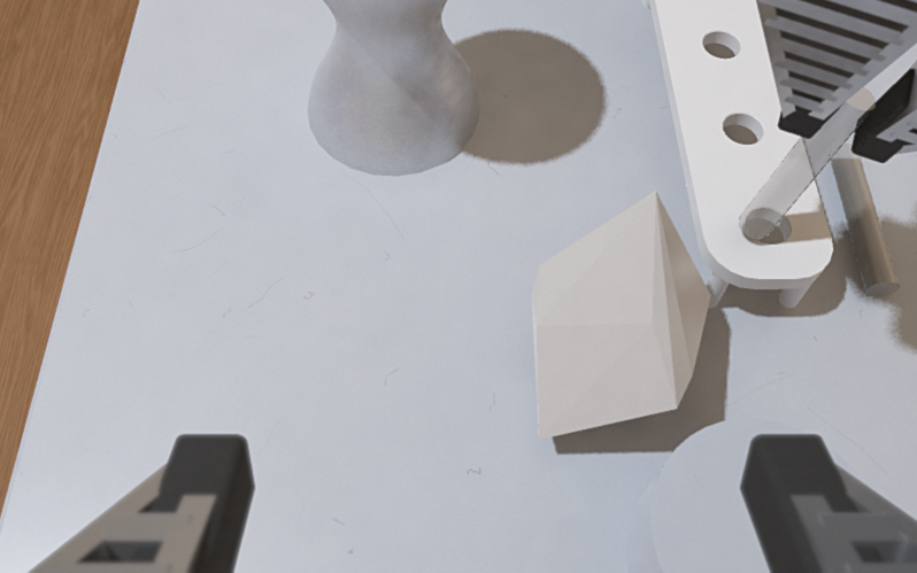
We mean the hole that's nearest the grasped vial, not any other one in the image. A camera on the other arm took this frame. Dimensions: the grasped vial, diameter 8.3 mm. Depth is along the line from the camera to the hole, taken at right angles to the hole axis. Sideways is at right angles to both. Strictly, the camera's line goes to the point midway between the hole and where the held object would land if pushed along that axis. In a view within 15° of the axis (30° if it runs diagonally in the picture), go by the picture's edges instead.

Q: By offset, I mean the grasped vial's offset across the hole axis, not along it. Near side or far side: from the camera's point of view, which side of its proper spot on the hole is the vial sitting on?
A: Near side
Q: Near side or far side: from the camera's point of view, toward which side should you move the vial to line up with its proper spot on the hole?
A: Far side
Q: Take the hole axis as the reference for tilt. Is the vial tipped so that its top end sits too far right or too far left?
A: right
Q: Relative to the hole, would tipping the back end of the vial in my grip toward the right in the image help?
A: No
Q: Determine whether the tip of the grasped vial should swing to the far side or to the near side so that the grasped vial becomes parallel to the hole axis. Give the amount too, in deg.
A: far side, 9°
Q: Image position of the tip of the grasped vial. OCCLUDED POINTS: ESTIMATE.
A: (752, 227)
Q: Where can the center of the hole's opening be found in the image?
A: (768, 225)
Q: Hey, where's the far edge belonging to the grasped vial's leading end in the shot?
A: (757, 218)
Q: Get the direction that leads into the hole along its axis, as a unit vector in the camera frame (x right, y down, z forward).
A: [-0.02, 0.54, 0.84]
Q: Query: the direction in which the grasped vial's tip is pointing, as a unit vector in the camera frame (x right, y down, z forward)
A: [-0.20, 0.59, 0.79]
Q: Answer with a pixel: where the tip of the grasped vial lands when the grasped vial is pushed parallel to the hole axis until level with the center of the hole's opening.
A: (749, 232)
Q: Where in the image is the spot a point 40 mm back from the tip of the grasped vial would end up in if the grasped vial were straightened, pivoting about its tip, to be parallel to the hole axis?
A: (809, 125)
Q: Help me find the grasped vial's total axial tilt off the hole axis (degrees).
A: 11°
